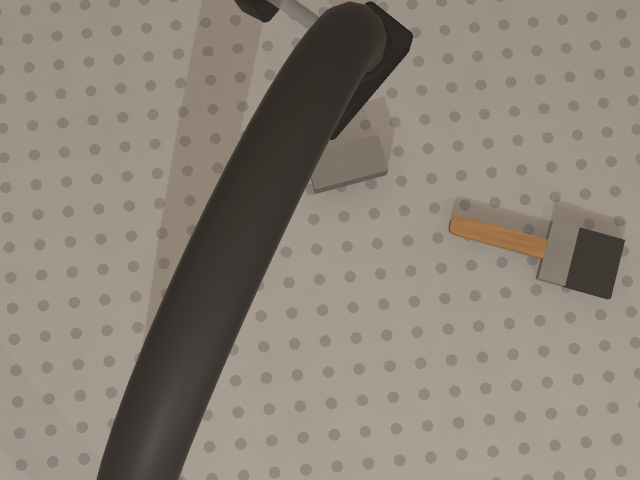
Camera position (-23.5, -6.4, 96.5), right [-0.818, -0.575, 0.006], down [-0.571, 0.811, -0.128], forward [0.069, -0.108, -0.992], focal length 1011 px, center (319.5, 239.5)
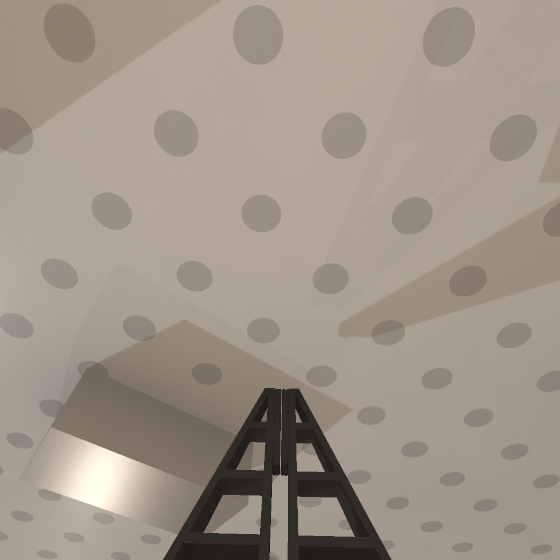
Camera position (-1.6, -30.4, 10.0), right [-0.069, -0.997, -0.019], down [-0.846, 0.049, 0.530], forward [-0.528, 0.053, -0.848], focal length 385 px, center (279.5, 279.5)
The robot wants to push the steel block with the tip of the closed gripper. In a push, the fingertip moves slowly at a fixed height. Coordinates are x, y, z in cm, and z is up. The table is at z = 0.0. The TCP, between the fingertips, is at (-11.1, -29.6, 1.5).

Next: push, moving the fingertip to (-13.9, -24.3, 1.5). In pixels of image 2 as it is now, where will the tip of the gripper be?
(139, 452)

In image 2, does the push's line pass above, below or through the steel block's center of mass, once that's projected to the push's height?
Above it

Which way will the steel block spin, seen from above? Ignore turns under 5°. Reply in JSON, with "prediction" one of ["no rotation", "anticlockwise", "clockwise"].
{"prediction": "anticlockwise"}

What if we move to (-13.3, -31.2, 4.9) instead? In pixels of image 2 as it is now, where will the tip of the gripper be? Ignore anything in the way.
(342, 546)

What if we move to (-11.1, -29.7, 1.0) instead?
(285, 380)
